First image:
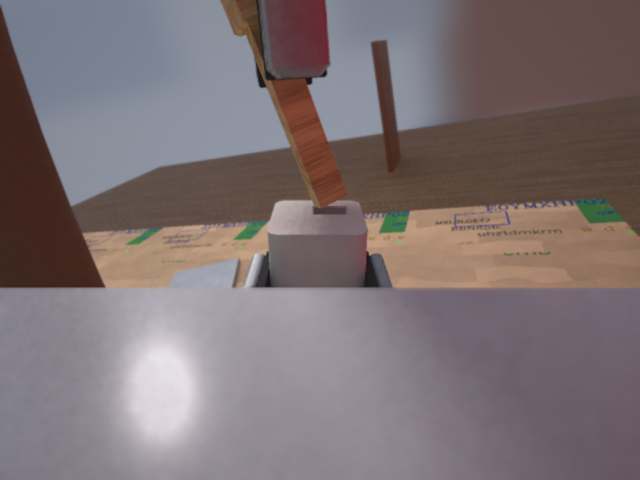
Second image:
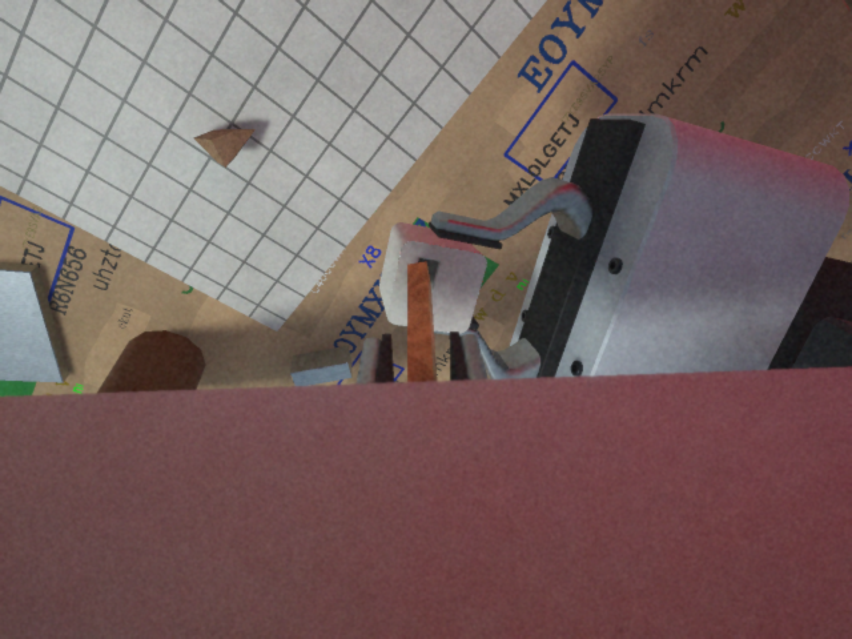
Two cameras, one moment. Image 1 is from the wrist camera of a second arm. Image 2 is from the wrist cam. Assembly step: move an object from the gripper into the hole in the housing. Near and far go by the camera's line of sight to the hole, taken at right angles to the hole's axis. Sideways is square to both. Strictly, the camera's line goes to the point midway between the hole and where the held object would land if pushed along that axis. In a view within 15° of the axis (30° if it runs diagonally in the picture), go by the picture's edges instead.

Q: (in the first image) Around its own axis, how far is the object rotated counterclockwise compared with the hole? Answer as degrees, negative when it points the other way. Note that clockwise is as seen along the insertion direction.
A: 24
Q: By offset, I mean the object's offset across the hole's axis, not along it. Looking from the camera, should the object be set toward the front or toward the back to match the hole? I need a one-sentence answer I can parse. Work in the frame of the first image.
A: It should be set toward the front.
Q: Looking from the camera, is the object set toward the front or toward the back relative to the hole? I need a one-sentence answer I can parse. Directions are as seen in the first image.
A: It is set toward the back.
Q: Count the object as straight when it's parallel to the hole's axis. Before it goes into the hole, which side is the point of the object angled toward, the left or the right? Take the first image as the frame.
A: It's angled toward the right.
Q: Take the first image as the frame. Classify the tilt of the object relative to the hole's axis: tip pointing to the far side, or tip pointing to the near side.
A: Near side
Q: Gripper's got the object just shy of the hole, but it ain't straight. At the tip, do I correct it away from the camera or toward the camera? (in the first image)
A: Away
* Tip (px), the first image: [330, 200]
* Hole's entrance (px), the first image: [329, 210]
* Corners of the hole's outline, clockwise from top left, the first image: [313, 206], [345, 206], [346, 213], [313, 213]
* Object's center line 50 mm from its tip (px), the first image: [258, 12]
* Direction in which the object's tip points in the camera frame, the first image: [0.36, 0.87, 0.33]
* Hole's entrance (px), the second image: [425, 275]
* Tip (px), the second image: [419, 275]
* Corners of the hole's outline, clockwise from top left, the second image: [419, 258], [439, 261], [431, 292], [411, 289]
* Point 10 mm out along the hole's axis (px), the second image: [432, 287]
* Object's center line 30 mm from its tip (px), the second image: [422, 356]
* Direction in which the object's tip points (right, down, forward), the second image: [-0.03, -0.66, 0.75]
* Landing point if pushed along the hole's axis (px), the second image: [418, 273]
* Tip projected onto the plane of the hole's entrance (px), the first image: [330, 207]
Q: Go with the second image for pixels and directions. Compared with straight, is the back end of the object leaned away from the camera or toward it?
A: Away from the camera
